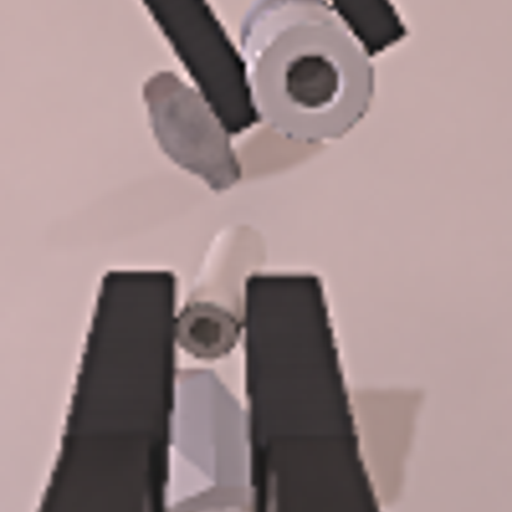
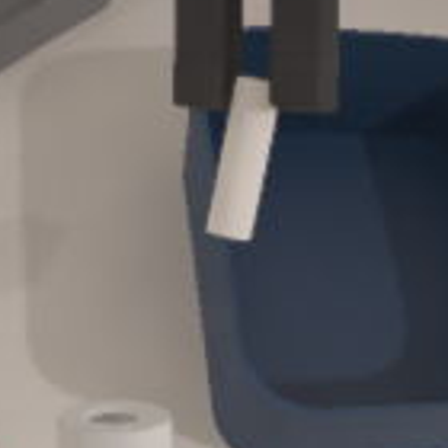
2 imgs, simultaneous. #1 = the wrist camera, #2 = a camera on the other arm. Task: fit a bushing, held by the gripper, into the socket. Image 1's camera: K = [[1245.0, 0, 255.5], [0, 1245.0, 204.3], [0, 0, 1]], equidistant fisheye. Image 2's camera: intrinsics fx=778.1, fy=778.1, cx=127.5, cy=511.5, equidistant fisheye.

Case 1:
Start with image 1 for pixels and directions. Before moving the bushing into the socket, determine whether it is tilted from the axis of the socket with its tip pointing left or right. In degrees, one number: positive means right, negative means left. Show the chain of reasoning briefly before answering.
Tip at (239, 250)
20 mm back along its center line: (216, 307)
If it were straight, that would be at (246, 305)
The difference has a component of 29.8 px left
At about 8.25 px/mm, that's 29.8 / 8.25 = 3.6 mm
Its back end leans asin(3.6 / 20) = 10° that way, so its tip points right
=> 10
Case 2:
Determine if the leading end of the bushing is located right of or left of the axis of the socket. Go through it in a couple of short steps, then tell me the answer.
Tip at (239, 250), socket at (312, 82)
Gap along the axis ≈ 29.6 mm
Pushed straight in, it lands at (232, 188)
Its miss has a component of 80.0 px left
Scale that way ≈ 6.35 px/mm
Offset = 80.0 / 6.35 = 12.6 mm
=> left
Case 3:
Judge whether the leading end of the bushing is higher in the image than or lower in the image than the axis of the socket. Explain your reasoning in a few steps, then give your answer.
Tip at (239, 250), socket at (312, 82)
Gap along the axis ≈ 29.6 mm
Pushed straight in, it lands at (232, 188)
Its miss has a component of 104.7 px down in the image
Scale that way ≈ 6.17 px/mm
Offset = 104.7 / 6.17 = 17.0 mm
=> lower
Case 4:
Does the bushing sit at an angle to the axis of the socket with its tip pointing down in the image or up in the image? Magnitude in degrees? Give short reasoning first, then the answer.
Tip at (239, 250)
20 mm back along its center line: (216, 307)
If it were straight, that would be at (246, 305)
The difference has a component of 3.2 px down in the image
At about 7.65 px/mm, that's 3.2 / 7.65 = 0.4 mm
Its back end leans asin(0.4 / 20) = 1° that way, so its tip points up in the image
=> 1° up
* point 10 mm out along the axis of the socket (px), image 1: (319, 96)
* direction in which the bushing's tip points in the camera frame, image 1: [0.13, -0.32, 0.94]
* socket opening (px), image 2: (113, 414)
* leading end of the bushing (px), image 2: (228, 235)
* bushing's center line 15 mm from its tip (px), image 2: (245, 150)
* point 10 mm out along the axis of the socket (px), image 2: (113, 356)
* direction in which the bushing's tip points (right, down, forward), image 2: [-0.17, 0.87, 0.46]
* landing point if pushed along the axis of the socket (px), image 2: (222, 401)
